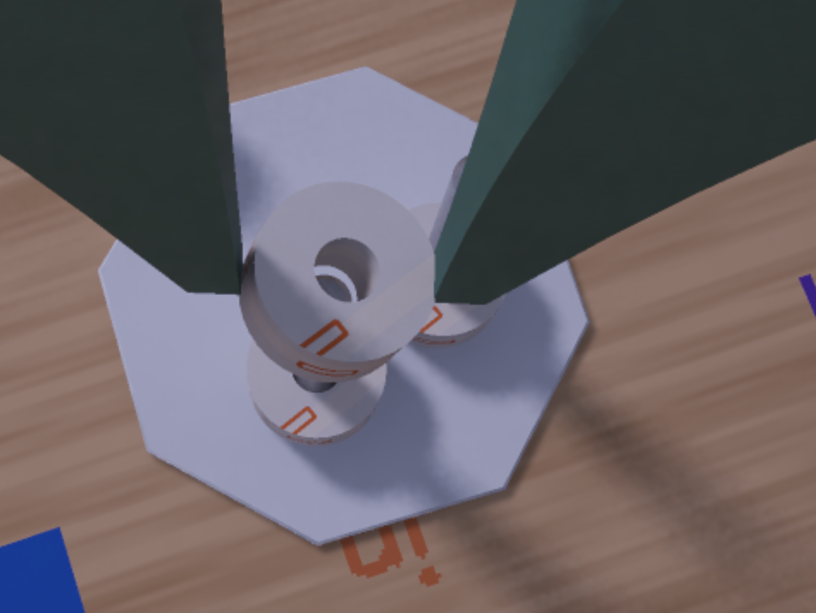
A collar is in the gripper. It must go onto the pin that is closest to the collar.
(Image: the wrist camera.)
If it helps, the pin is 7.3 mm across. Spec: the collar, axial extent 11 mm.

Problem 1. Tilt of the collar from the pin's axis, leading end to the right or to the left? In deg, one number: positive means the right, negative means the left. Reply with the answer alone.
-12
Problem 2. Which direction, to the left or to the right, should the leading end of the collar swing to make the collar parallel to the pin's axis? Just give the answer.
Right
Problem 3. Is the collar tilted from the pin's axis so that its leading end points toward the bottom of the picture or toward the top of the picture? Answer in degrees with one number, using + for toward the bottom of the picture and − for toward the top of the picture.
4
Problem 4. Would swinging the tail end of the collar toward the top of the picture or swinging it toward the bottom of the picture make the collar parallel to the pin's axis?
Down
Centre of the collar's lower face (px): (325, 296)
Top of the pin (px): (324, 300)
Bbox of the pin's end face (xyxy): [301, 278, 346, 322]
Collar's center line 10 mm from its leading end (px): (345, 272)
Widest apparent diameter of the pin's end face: 45 px
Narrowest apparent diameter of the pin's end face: 43 px
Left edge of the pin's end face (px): (301, 300)
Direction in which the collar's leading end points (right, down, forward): [-0.20, 0.30, 0.93]
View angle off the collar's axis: 22°
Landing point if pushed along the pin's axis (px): (325, 302)
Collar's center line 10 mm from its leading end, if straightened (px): (328, 277)
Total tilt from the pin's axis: 13°
